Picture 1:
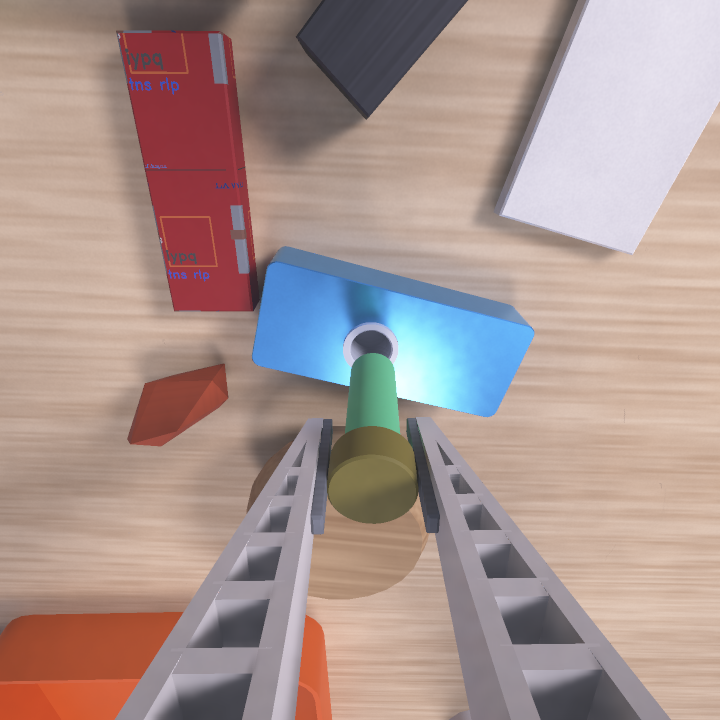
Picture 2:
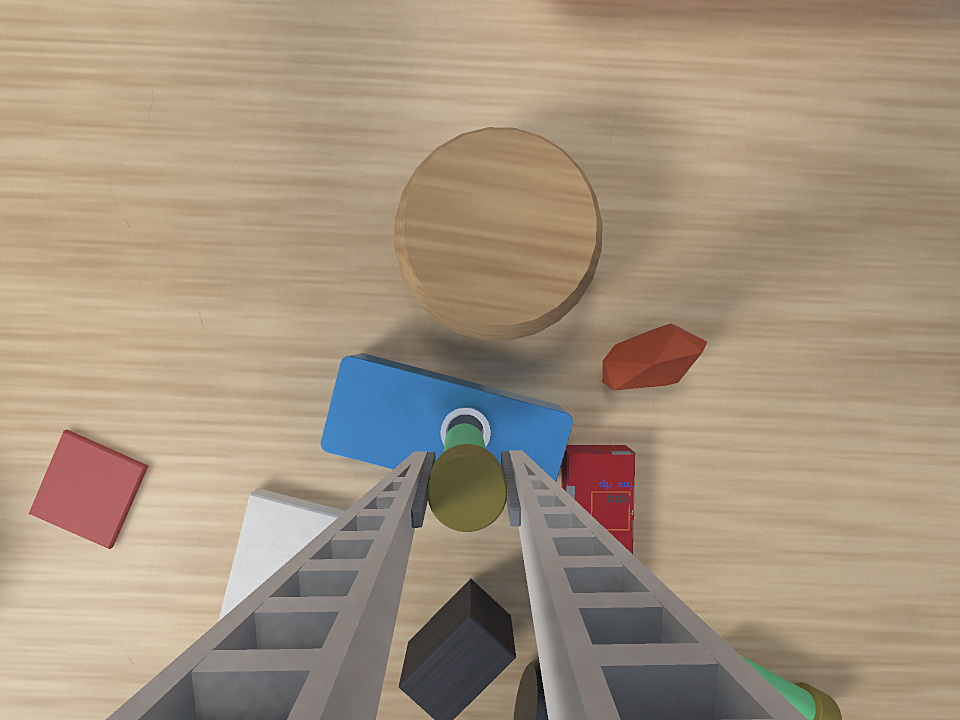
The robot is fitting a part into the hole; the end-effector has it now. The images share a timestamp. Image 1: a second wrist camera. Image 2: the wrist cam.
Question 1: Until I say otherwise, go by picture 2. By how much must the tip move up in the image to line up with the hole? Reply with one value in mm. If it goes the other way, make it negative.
0
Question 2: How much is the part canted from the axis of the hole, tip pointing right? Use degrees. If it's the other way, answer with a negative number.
-2
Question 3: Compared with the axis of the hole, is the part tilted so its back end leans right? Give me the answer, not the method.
Yes
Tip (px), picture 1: [372, 372]
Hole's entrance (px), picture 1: [370, 350]
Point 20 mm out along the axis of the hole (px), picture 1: [373, 381]
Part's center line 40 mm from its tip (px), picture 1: [372, 466]
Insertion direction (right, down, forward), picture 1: [-0.01, -0.47, 0.88]
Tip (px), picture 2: [464, 442]
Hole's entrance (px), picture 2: [465, 432]
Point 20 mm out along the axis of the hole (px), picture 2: [464, 446]
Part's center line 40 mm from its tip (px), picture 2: [466, 482]
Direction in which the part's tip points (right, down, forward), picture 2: [-0.05, -0.06, 1.00]
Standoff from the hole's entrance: 15 mm
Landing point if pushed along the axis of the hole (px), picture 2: [465, 432]
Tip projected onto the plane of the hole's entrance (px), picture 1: [371, 350]
